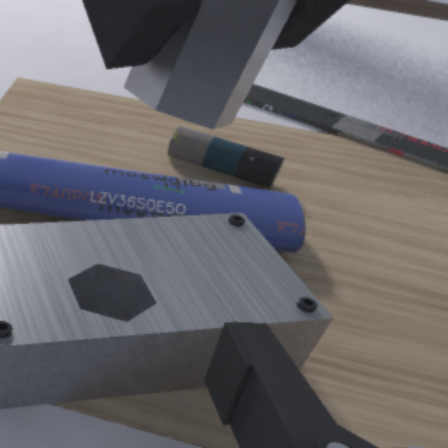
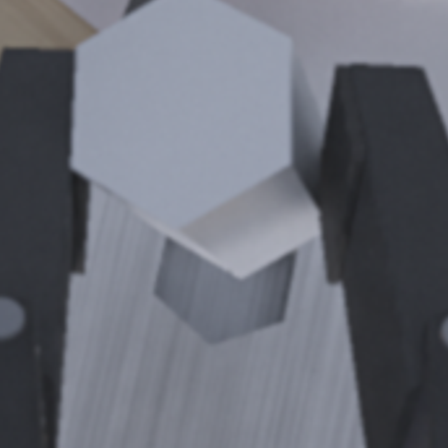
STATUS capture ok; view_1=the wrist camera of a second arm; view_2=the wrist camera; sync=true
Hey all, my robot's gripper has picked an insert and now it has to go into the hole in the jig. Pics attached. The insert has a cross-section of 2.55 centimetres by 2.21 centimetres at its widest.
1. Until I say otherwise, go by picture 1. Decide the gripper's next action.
Swing the insert's top 9.3 deg left and 9.7 deg closer to the camera, pivoting on its tip. Turn it 10.5 deg clockwise, as seen from its top. Move the insert 3.3 mm left and 1.6 mm farther from the camera. Then guide it straight in.
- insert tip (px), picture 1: [177, 105]
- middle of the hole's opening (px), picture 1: [111, 291]
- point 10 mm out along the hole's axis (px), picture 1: [119, 263]
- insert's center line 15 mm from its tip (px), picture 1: [211, 32]
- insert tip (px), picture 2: [243, 181]
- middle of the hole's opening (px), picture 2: [226, 270]
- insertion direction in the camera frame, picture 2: [0.01, 0.26, 0.97]
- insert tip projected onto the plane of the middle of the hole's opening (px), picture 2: [218, 251]
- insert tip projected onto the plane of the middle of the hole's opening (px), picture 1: [121, 297]
